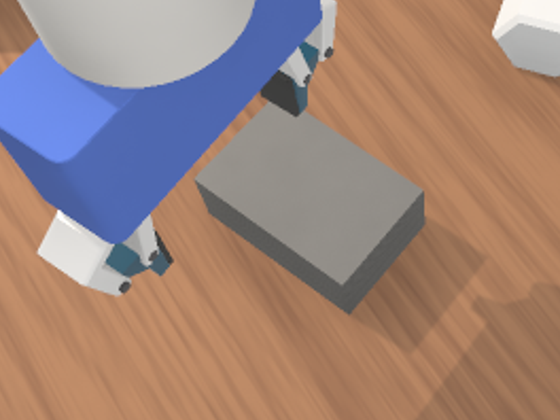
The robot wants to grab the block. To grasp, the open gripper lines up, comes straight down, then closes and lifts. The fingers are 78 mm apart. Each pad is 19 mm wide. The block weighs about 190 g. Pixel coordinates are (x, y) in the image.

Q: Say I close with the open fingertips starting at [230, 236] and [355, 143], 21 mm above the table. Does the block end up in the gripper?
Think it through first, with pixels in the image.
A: Way in: clear.
The fingers overlap it by 17 mm from their tips.
Width at the pads: 65 mm
Once gripped, the pads press on it about 10° from head-on.
Weight: about 190 g
Center of mass: [312, 202], 11 mm horizontally from the middle of where it's gripped
The pads can hold that.
Answer: Yes.
